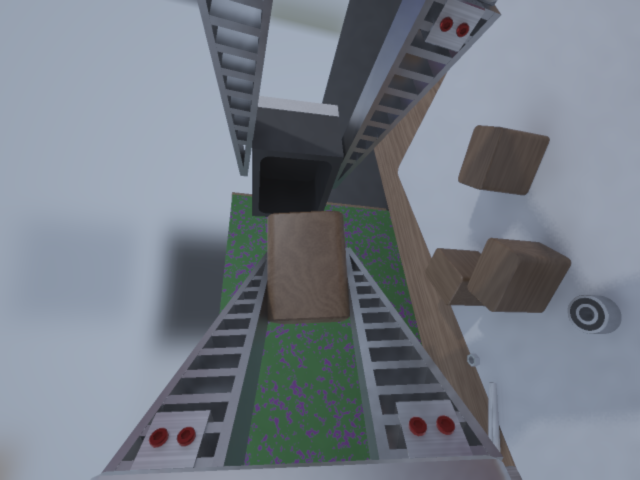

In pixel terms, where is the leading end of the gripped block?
(307, 229)
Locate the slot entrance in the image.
(292, 190)
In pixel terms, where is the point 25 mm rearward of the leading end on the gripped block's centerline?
(309, 267)
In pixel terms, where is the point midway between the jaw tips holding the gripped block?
(309, 259)
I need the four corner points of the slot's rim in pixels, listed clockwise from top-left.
(260, 155), (334, 162), (315, 216), (258, 213)
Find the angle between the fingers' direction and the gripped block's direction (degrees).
45
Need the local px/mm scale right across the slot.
1.5
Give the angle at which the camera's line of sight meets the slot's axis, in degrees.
53
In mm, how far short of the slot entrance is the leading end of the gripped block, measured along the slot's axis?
29.8 mm
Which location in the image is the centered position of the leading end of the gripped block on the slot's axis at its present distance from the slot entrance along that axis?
(293, 229)
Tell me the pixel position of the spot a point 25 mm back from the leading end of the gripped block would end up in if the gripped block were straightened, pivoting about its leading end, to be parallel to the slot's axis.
(309, 265)
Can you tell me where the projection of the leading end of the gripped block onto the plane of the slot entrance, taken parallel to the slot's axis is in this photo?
(305, 190)
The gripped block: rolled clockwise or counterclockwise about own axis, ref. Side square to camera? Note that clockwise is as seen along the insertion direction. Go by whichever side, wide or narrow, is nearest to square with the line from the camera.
counterclockwise
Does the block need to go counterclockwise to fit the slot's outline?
No
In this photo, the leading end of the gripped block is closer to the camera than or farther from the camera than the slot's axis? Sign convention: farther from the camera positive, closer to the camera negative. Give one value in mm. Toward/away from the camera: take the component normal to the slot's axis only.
0.6
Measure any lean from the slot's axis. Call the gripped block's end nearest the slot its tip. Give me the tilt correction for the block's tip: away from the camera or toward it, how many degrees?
Away from the camera, 11°
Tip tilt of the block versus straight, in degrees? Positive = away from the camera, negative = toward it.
-11°
